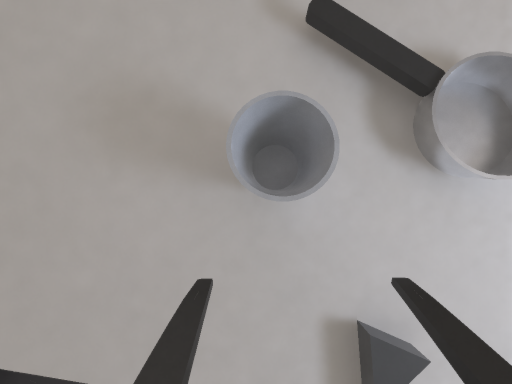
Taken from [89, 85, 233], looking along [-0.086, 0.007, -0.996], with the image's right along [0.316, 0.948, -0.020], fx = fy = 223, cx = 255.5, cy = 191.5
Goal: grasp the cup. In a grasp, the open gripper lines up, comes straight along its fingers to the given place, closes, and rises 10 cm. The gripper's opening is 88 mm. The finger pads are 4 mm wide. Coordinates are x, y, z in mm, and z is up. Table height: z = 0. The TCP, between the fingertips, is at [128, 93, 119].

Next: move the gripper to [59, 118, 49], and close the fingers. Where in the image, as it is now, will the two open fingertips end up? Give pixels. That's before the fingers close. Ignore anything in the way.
[234, 165] and [339, 163]

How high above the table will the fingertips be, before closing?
49 mm

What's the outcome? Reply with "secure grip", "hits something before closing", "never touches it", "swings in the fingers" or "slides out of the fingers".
secure grip

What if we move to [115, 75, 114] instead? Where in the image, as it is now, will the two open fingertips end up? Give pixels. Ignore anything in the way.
[174, 265] and [343, 264]

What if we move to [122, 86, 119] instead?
[195, 274] and [373, 273]

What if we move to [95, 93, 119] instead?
[193, 218] and [367, 216]

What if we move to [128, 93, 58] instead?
[229, 256] and [344, 255]

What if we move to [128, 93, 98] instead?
[220, 269] and [370, 268]

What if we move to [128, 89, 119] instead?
[204, 283] and [383, 282]
